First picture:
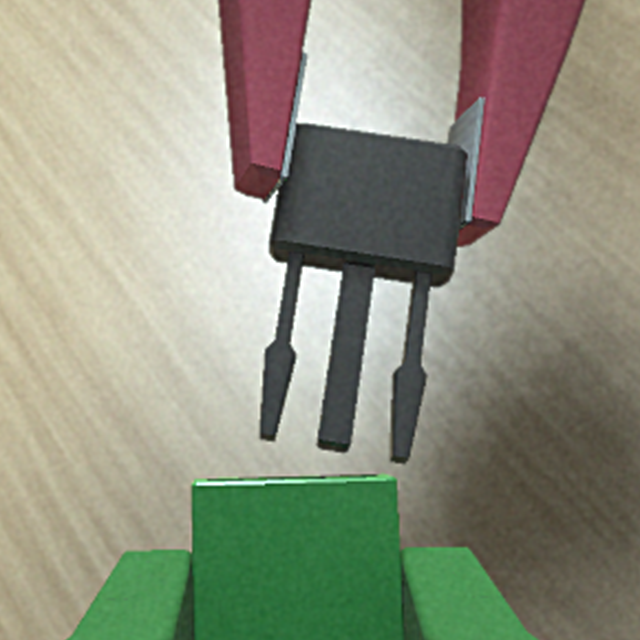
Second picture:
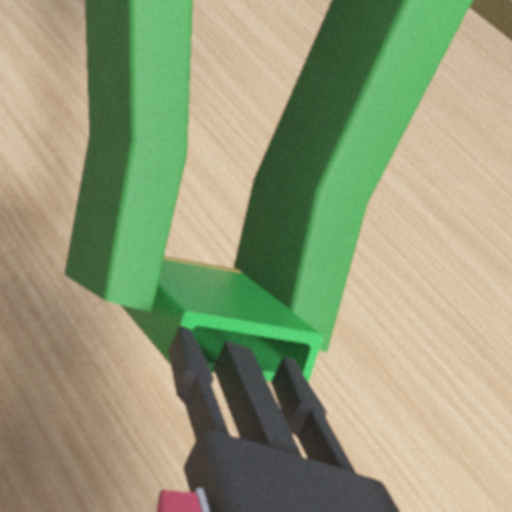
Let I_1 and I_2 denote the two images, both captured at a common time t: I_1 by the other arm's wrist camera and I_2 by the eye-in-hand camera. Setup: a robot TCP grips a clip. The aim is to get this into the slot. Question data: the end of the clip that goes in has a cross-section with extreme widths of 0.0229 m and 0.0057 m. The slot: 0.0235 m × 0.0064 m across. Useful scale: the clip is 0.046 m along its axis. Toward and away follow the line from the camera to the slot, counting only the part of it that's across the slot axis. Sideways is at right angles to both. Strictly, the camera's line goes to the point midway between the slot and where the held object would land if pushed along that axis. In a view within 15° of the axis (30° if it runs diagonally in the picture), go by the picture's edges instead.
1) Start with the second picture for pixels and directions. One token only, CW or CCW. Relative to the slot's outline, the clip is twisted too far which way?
CW

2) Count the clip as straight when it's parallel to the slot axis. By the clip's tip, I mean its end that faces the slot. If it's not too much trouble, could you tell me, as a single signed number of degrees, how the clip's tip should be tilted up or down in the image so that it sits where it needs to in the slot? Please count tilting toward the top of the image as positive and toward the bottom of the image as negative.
-15°

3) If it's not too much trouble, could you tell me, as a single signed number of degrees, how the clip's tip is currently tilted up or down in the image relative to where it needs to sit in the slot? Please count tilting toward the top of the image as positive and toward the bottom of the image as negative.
+15°

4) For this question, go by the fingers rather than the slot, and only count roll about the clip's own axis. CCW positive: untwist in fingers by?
+13°

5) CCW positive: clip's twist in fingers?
-13°

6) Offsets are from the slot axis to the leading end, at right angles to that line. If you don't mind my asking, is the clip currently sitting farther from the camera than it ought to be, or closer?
closer

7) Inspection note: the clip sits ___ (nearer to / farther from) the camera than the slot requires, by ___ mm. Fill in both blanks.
Nearer to, 5.0 mm

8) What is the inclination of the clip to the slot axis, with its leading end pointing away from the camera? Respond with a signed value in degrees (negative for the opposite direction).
5
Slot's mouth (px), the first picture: (292, 478)
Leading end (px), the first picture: (332, 448)
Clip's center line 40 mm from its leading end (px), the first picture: (371, 180)
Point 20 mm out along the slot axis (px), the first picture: (287, 331)
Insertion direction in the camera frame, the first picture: [0.03, 0.98, -0.17]
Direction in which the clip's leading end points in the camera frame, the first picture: [-0.17, 0.92, -0.34]
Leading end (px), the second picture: (231, 356)
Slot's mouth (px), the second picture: (248, 351)
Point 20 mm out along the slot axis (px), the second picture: (319, 417)
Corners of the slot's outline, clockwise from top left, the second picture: (193, 324), (312, 344), (302, 377), (183, 358)
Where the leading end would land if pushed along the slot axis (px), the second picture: (219, 345)
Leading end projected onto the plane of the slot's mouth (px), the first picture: (333, 477)

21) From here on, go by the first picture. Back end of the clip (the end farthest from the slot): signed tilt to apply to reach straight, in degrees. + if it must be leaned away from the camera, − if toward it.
-11°
